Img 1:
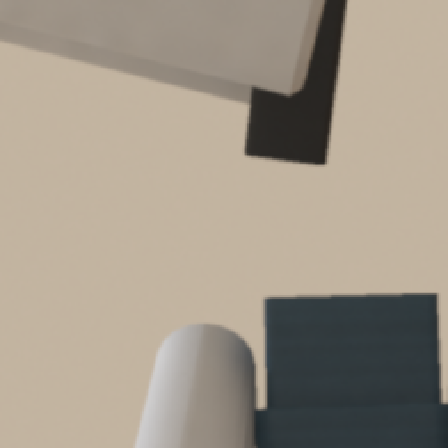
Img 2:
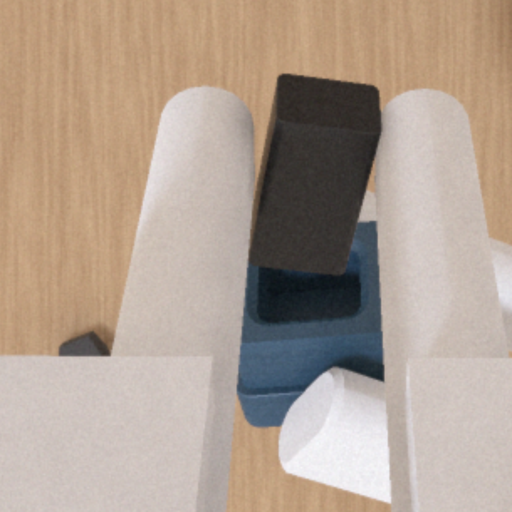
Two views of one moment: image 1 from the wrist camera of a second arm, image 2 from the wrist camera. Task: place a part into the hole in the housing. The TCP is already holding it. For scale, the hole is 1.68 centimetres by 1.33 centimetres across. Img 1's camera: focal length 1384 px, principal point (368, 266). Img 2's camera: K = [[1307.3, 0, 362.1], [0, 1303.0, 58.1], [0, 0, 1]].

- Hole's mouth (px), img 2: (307, 280)
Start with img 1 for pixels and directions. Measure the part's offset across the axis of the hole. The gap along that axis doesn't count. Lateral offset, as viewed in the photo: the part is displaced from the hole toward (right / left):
Left
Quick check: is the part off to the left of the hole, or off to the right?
It's off to the left.
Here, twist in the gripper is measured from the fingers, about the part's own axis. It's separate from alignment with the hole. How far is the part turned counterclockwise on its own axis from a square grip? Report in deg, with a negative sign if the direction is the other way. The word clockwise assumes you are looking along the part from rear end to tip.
1
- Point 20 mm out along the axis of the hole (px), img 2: (289, 204)
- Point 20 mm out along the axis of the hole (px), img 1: (343, 155)
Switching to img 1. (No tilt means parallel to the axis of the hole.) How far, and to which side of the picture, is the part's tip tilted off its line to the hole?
9° to the left
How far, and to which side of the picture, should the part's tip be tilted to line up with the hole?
9° to the right
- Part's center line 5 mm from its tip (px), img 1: (290, 118)
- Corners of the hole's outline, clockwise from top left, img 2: (257, 251), (358, 242), (360, 310), (255, 319)
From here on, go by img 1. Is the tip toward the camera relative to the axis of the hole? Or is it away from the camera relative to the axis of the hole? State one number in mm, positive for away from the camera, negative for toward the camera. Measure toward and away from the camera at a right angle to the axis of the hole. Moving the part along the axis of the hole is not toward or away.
-1.3
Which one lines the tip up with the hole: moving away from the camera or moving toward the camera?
Away
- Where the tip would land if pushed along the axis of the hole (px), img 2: (314, 320)
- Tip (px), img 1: (285, 155)
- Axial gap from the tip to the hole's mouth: 19.9 mm
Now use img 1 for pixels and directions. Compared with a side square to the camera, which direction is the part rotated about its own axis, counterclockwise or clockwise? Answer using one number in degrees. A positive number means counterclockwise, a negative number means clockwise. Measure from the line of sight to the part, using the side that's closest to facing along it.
0
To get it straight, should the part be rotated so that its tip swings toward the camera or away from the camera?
Toward the camera
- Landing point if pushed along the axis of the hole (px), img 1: (289, 304)
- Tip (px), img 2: (296, 245)
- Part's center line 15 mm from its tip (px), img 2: (313, 169)
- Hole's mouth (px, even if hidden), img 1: (347, 303)
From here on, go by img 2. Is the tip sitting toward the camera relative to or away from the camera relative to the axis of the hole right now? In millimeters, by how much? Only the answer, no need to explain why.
7.8 mm toward
